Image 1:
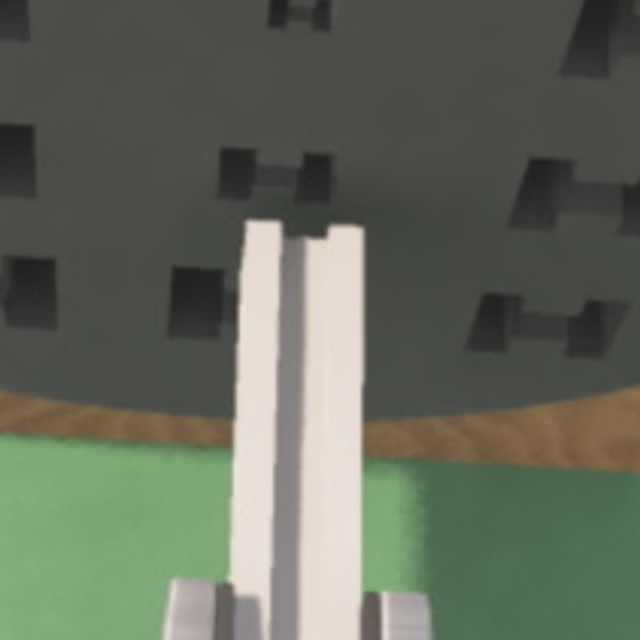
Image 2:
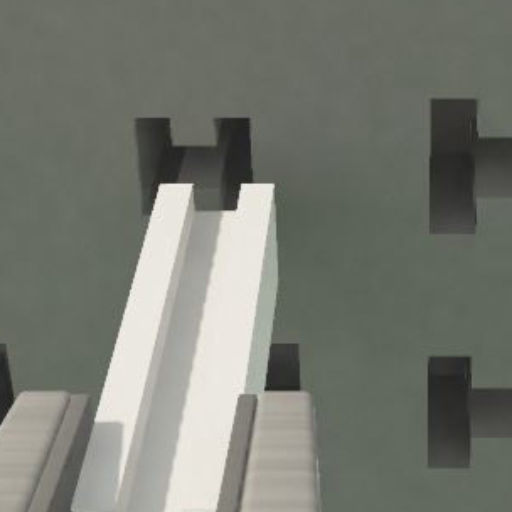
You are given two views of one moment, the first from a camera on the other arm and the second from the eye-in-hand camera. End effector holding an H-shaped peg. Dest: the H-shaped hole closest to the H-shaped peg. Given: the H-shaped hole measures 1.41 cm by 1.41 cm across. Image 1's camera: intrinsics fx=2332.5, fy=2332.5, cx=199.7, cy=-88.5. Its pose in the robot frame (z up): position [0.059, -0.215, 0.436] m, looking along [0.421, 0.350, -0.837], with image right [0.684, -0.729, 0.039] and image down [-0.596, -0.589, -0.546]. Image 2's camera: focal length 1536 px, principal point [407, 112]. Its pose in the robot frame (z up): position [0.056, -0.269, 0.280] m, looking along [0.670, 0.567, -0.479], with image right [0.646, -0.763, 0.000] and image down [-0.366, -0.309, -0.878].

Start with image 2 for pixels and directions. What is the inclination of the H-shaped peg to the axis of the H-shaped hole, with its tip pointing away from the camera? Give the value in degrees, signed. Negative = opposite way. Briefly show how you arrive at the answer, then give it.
Tip at [220, 230]
30 mm back along its center line: [191, 380]
If it were straight, that would be at [190, 386]
The difference has a component of 5.3 px nearer to the camera
At about 7.48 px/mm, that's 5.3 / 7.48 = 0.7 mm
Its rear end leans asin(0.7 / 30) = 1° that way, so its tip points further from the camera
So: 1
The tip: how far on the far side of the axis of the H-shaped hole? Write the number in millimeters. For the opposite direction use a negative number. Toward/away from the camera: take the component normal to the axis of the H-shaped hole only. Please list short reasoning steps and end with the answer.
Image 2: tip at [220, 230], H-shaped hole at [195, 168]
Image 1: tip at [301, 248], H-shaped hole at [276, 178]
Let g be the gap along the axis, d the offset away from image 2's camera, and s the offset to the right in image 2
s ≈ 4.6 mm
In image 2 it looks 6.8 mm out along the axis: 0.52 g + 0.85 d - 0.02 s = 6.8
In image 1 it looks 8.3 mm out along the axis: 0.89 g + 0.43 d + 0.13 s = 8.3
Solving: g = 6.7 mm, d = 4.0 mm
So: 4.0
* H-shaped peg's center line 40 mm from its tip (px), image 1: [293, 571]
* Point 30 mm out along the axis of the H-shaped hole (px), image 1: [267, 413]
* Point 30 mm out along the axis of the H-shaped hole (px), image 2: [162, 310]
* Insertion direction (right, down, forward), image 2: [0.00, -0.48, 0.88]
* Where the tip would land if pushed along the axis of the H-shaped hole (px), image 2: [226, 201]
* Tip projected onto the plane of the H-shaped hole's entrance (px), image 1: [302, 198]
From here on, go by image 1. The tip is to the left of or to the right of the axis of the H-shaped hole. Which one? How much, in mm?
Right, 3.3 mm
